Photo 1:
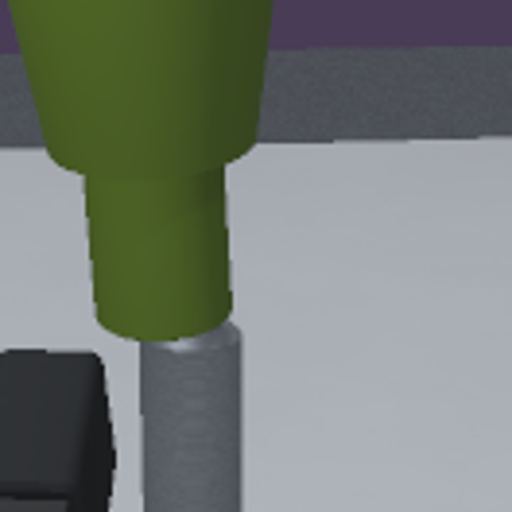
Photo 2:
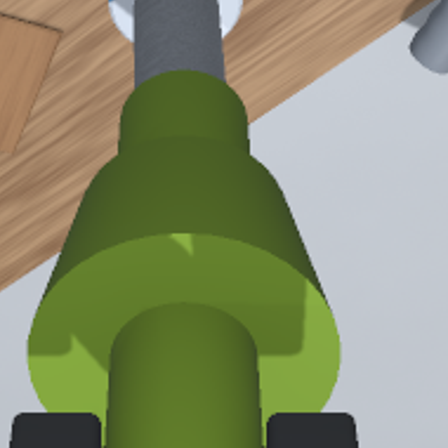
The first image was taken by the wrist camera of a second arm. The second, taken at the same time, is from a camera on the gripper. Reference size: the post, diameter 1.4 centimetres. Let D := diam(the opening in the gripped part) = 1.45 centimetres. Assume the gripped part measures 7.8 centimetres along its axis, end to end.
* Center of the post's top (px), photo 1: [190, 319]
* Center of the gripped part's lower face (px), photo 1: [164, 311]
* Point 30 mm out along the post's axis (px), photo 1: [189, 101]
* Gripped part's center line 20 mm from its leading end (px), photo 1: [153, 171]
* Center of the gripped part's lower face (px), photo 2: [183, 124]
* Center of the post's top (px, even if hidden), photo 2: [183, 143]
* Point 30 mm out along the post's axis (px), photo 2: [191, 293]
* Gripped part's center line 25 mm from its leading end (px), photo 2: [183, 228]
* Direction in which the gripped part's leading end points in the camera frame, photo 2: [0.00, -0.55, 0.83]
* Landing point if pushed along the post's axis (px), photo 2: [183, 112]
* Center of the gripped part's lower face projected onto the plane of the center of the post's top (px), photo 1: [164, 331]
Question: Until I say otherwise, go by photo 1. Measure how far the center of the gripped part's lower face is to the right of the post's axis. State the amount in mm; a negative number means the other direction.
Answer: -4
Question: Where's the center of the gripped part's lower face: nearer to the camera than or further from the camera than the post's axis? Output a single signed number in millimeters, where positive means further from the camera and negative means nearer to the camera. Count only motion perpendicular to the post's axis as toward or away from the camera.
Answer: -5
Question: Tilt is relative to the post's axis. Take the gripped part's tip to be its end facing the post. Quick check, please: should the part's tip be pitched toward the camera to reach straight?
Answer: Yes
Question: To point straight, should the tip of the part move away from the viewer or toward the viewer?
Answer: toward
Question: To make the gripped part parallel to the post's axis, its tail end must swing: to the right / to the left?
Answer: Right
